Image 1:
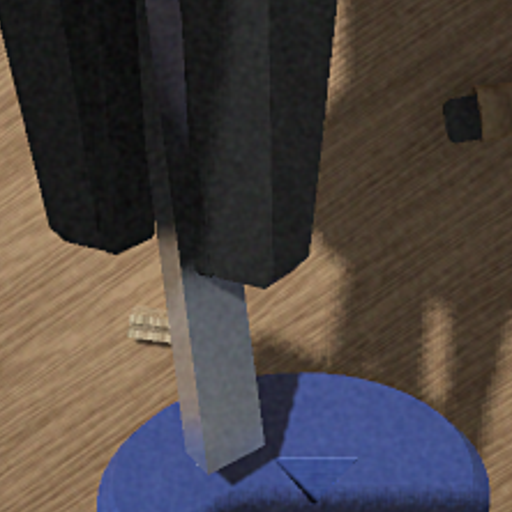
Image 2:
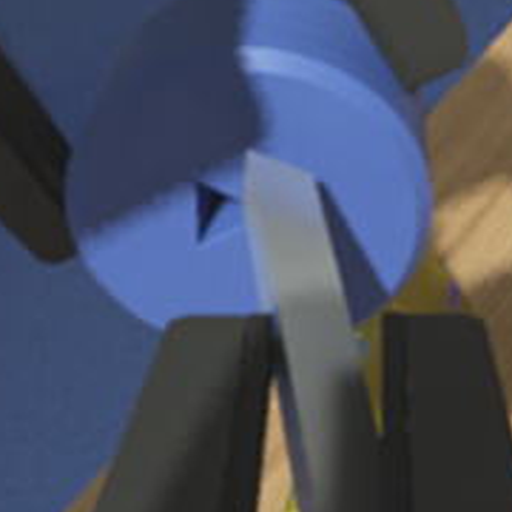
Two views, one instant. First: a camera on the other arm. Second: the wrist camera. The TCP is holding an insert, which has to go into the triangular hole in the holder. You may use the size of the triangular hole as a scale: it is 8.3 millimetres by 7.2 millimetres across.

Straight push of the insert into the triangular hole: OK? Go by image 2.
Not yet. Swing the insert's tail end 15° left and 7° toward the camera, pivoting on its tip. Twist it 5° counterclockwise, as seen from its tail end. Move the insert 0.0040 m left and 0.0085 m away from the camera. Then guide it straight in.
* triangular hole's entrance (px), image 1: [315, 471]
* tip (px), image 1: [219, 456]
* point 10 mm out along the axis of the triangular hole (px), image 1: [313, 379]
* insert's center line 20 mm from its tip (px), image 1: [191, 241]
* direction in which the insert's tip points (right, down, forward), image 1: [0.13, 0.99, 0.03]
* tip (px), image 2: [267, 177]
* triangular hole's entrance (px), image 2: [220, 214]
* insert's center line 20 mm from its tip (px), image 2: [304, 353]
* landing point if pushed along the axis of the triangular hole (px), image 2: [271, 151]
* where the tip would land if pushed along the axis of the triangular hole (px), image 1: [221, 496]
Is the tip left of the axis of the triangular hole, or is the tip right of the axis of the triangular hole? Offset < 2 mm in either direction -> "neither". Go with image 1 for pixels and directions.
left
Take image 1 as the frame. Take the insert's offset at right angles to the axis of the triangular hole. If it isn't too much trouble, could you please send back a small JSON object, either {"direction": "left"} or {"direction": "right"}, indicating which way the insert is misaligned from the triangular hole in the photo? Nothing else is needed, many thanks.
{"direction": "left"}
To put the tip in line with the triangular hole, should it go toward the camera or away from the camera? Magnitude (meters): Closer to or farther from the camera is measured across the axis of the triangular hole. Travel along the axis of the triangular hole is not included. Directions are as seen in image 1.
0.0031 m away
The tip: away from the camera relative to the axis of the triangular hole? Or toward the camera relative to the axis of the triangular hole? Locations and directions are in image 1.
toward
